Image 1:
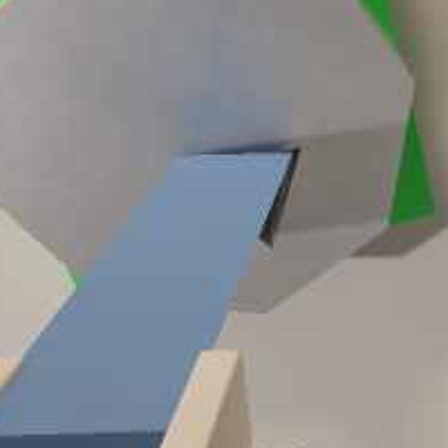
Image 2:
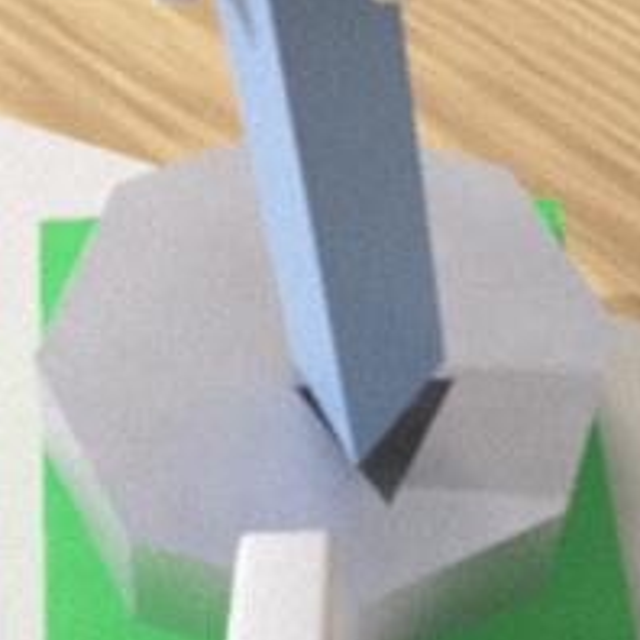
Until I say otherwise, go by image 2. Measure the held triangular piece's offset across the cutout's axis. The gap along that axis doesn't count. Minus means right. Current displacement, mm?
3 mm

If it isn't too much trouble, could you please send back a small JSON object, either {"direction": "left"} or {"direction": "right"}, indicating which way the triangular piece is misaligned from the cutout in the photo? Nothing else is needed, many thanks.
{"direction": "left"}

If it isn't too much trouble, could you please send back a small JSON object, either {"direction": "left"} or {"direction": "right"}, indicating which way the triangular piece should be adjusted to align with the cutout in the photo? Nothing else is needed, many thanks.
{"direction": "right"}

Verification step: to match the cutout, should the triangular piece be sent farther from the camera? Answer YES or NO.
NO

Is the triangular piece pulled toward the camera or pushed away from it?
pushed

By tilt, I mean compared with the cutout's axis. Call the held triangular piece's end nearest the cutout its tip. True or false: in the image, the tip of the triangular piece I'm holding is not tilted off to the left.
True

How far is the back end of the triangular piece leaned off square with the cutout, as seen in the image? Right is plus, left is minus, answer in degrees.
-10°

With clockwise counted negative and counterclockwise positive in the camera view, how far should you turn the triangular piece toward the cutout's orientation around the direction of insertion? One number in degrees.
+11°

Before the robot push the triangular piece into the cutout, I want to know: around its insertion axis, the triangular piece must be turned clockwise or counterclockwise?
Counterclockwise

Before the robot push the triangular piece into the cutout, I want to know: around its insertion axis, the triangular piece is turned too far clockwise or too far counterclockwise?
Too far clockwise

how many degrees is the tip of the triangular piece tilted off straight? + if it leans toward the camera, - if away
+5°

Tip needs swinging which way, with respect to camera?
Away from the camera.

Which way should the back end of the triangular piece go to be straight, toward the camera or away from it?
Toward the camera, by 5°.
